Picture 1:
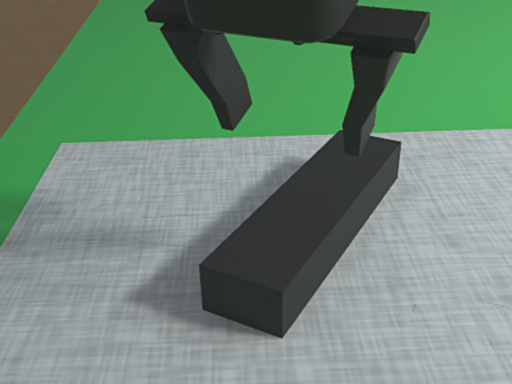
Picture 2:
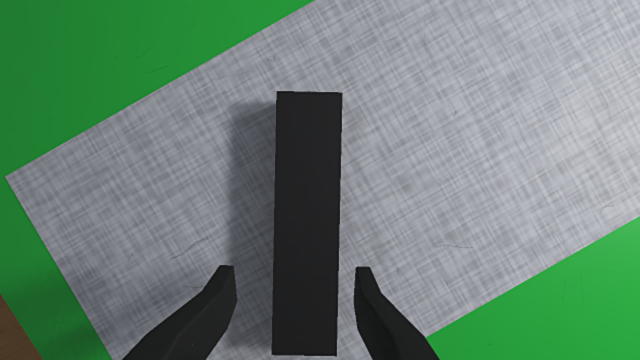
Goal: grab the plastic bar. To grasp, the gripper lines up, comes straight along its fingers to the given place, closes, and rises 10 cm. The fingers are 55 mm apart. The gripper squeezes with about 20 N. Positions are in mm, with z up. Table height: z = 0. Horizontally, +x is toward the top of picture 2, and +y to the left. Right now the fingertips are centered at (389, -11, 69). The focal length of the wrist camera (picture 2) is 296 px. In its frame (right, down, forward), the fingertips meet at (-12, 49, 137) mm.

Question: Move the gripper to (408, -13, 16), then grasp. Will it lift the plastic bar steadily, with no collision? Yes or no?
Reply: Yes
